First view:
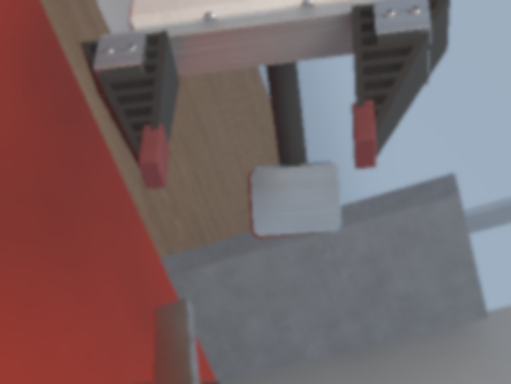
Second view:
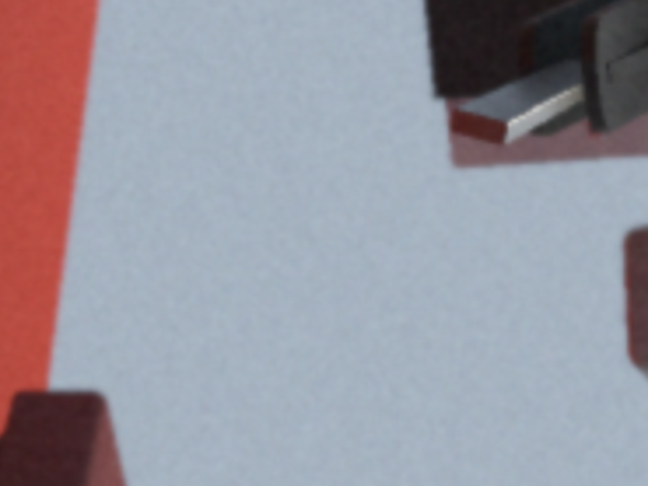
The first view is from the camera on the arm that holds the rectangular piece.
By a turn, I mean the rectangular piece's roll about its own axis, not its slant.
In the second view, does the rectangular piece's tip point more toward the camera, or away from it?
Toward
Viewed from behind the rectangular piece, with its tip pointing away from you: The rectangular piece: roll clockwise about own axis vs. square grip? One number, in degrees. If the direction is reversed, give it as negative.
-18.4
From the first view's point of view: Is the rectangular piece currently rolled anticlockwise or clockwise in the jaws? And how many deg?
Anticlockwise, 18.4 degrees
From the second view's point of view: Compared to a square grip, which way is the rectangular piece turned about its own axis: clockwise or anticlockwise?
Clockwise
